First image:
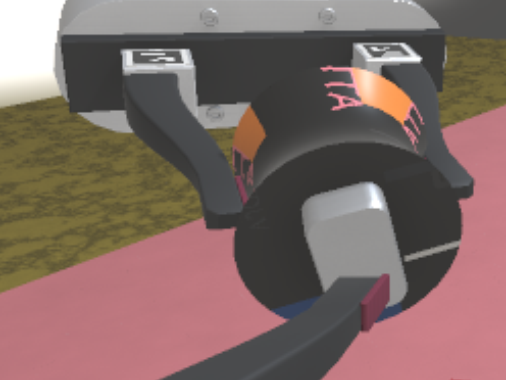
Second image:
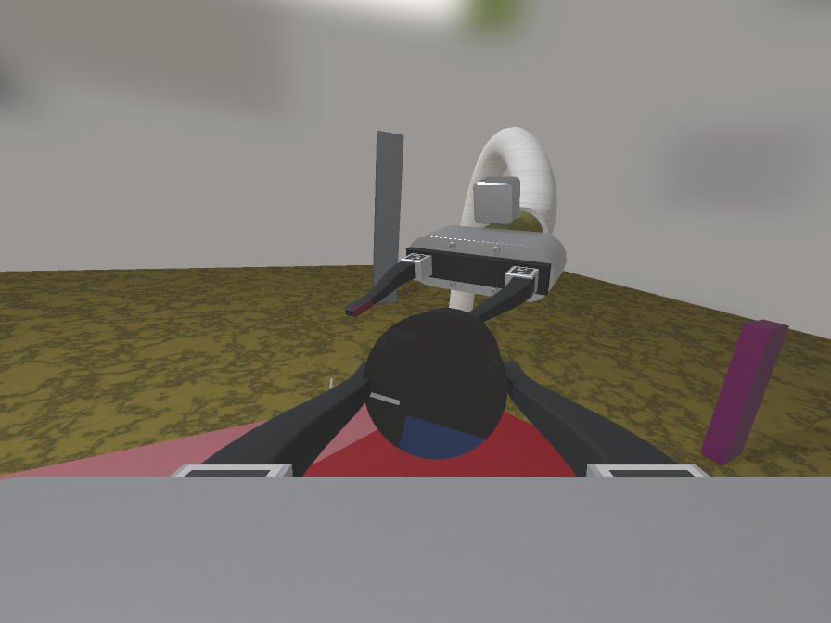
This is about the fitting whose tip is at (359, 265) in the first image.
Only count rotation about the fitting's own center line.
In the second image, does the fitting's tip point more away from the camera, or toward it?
away

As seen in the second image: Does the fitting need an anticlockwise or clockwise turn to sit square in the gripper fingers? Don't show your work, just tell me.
anticlockwise

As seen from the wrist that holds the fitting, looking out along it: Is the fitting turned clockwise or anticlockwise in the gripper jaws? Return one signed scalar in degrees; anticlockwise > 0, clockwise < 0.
-15

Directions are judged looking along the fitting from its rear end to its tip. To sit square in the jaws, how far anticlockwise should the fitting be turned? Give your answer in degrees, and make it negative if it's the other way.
15

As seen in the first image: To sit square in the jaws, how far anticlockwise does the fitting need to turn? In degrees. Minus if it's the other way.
-15
